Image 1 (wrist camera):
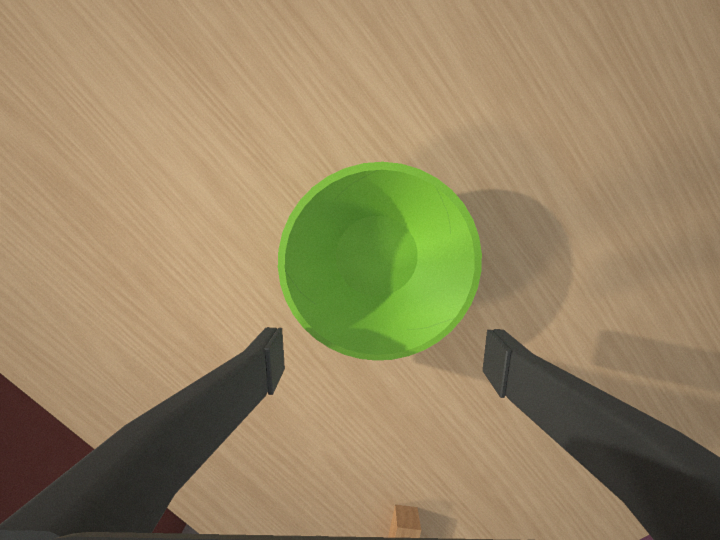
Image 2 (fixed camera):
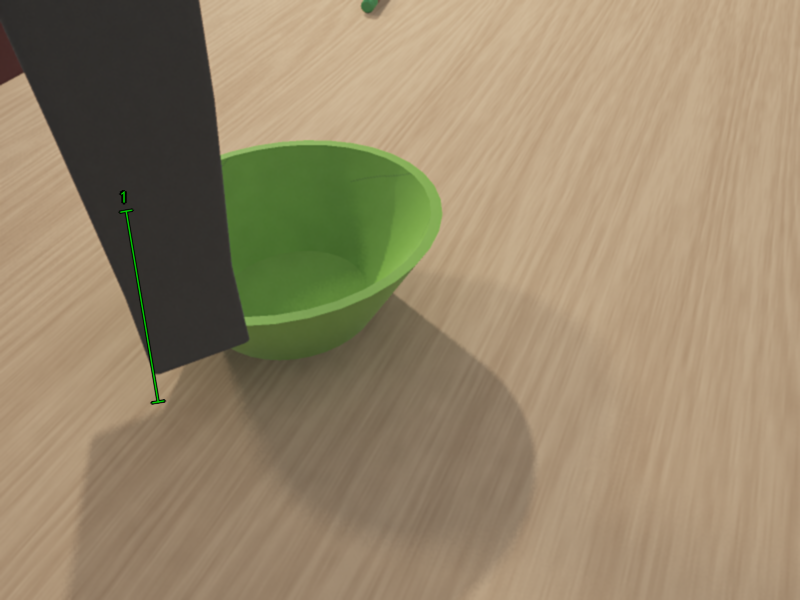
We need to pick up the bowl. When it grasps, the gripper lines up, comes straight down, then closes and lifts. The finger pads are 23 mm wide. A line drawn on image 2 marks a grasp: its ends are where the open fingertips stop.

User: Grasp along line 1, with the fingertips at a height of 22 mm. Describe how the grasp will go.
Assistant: It slips out as the fingers close.
